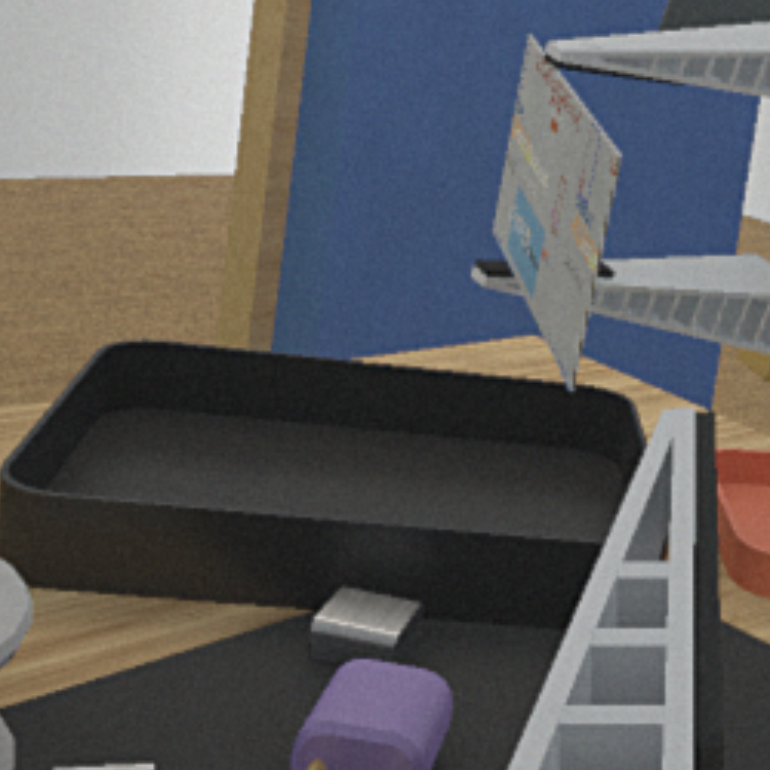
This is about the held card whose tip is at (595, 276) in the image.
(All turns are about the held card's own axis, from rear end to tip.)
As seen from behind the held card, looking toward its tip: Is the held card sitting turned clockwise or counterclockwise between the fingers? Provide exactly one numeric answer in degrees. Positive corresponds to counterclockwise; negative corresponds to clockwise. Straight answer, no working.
-8

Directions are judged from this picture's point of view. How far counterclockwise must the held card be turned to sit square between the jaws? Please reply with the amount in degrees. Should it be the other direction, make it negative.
-8

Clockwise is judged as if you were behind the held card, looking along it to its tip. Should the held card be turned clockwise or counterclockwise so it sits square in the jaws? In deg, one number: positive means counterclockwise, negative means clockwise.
8

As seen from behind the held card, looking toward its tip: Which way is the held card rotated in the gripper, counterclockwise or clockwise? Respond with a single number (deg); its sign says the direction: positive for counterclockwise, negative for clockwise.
-8
